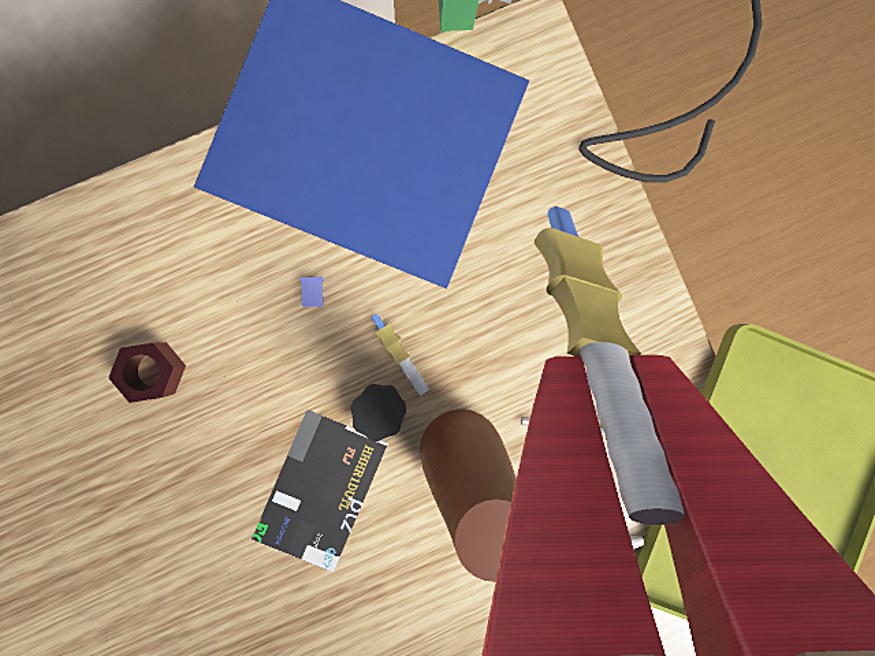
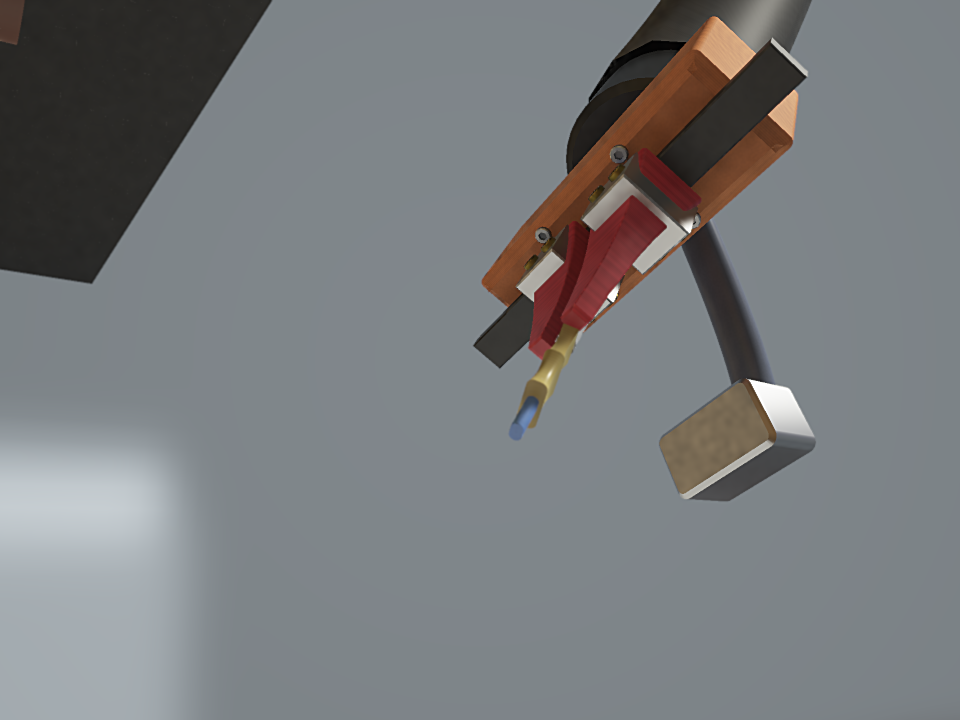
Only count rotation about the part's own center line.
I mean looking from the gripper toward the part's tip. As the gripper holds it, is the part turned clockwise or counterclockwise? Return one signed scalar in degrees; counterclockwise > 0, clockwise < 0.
-24
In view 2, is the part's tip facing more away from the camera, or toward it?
toward
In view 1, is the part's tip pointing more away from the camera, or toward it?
away
